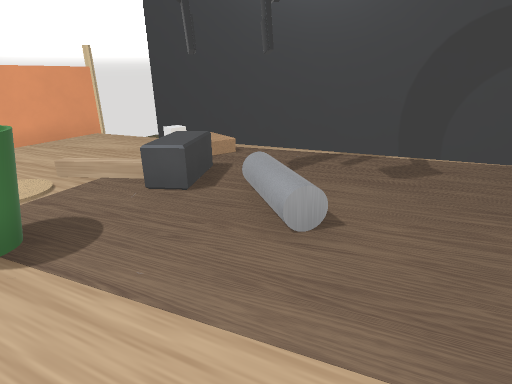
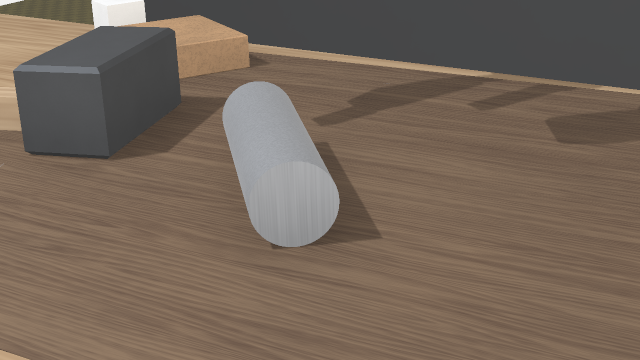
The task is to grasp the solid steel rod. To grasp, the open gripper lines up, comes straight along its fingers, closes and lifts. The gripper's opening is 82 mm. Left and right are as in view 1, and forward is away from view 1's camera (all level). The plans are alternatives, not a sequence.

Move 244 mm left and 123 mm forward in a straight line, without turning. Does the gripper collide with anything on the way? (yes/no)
no

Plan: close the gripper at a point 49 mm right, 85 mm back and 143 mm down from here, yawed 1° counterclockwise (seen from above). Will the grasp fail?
No.

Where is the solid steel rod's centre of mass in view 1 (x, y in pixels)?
(277, 184)

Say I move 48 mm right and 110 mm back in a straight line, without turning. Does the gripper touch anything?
No.
